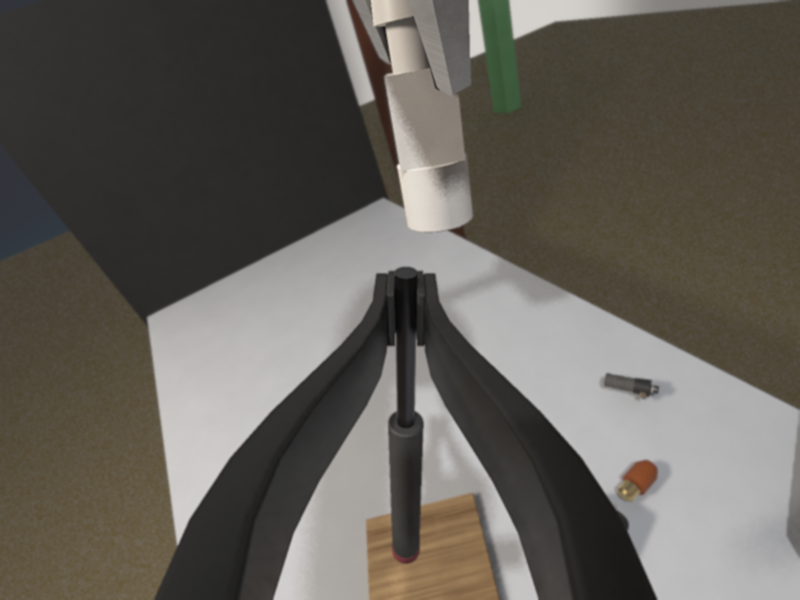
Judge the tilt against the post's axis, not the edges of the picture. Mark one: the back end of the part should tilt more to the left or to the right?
right
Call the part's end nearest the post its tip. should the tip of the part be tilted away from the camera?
yes
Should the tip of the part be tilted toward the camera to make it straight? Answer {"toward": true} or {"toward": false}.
{"toward": false}
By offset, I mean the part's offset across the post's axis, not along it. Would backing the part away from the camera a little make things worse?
Yes
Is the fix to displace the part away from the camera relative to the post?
No
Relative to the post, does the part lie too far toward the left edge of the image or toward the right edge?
It lies too far toward the right edge.
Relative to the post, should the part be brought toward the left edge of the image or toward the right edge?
It should be brought toward the left edge.
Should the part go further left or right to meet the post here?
left
